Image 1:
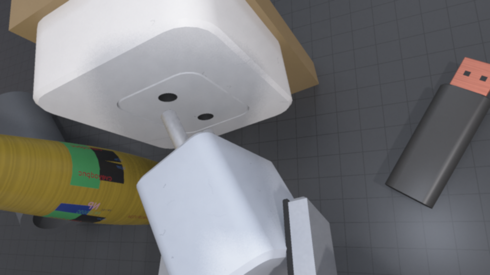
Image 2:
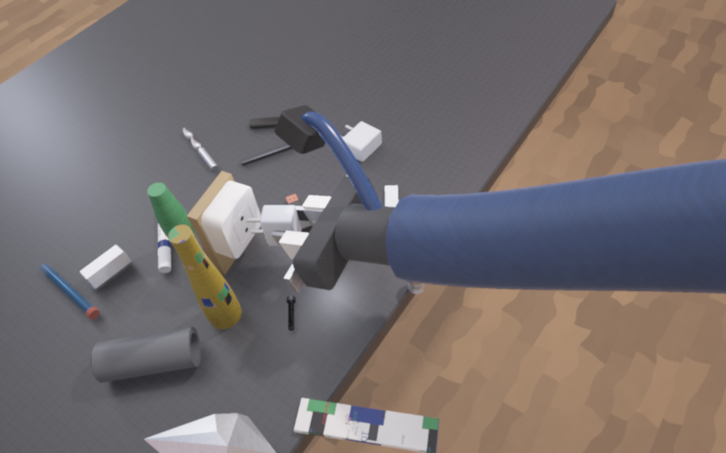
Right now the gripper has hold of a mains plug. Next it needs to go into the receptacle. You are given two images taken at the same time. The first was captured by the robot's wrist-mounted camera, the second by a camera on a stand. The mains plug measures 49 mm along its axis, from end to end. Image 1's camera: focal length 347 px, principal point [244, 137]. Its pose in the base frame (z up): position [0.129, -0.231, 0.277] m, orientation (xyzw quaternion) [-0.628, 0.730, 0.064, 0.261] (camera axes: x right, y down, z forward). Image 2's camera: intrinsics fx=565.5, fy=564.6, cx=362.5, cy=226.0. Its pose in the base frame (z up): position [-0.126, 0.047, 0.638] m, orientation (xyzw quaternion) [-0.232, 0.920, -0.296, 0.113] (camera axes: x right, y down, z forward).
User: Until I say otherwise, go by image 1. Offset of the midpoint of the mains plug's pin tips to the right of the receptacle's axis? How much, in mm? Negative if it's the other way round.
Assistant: -0.4
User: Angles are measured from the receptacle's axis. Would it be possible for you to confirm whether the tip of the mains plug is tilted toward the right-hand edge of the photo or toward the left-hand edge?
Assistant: It is tilted toward the left-hand edge.
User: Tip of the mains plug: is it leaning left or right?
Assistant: Left.
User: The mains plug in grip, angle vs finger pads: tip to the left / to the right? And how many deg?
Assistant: left, 21°
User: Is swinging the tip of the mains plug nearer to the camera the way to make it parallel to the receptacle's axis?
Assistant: yes
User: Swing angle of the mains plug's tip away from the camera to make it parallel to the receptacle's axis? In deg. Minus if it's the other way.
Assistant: -13
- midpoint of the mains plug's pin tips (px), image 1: [188, 123]
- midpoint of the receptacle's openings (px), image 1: [188, 108]
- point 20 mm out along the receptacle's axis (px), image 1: [195, 170]
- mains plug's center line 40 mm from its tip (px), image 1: [249, 244]
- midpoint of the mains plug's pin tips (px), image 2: [248, 225]
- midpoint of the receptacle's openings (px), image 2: [244, 224]
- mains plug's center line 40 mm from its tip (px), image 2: [288, 225]
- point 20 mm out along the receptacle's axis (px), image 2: [261, 230]
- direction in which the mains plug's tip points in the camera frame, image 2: [-0.99, 0.00, 0.10]
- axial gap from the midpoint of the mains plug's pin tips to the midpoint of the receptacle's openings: 5.2 mm
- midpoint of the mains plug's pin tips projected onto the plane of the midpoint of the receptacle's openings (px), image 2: [244, 224]
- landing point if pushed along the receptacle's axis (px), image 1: [186, 108]
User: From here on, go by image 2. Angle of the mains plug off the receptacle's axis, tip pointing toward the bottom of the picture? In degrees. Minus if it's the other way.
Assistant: 18
